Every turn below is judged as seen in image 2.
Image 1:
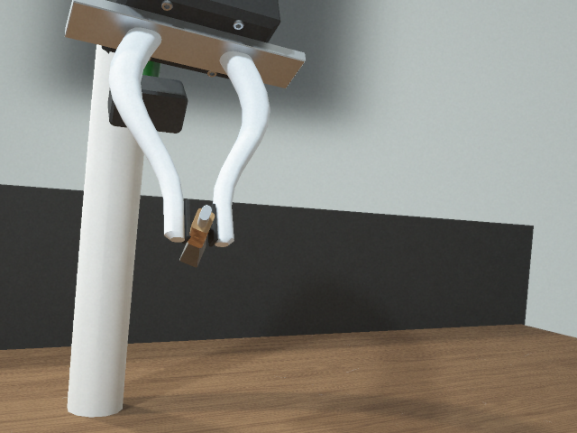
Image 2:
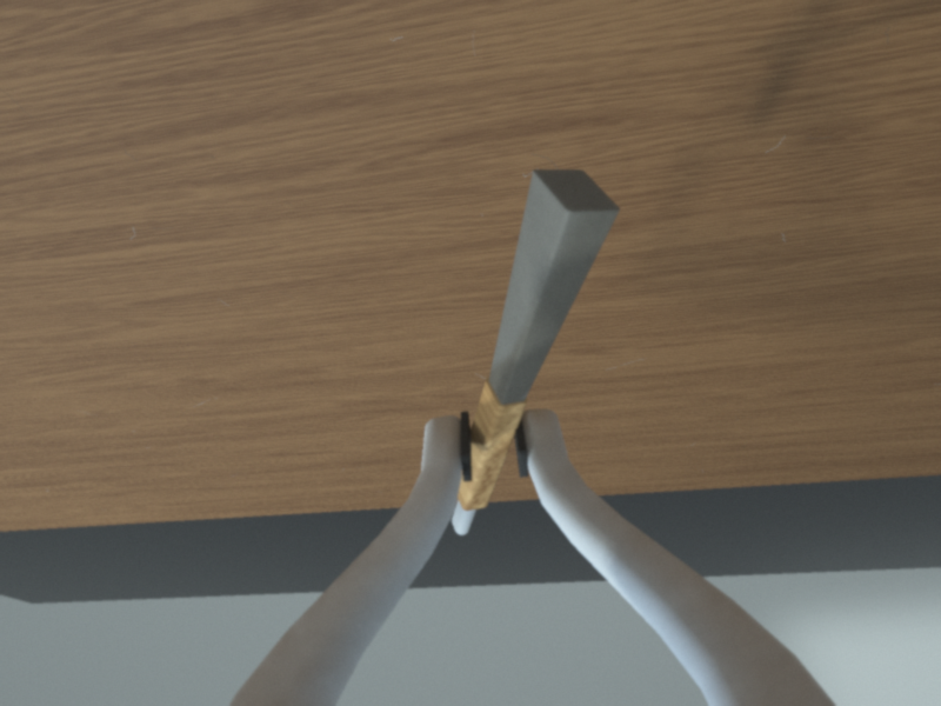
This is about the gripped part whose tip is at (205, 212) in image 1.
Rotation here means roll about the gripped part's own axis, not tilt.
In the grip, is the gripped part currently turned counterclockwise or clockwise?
Counterclockwise
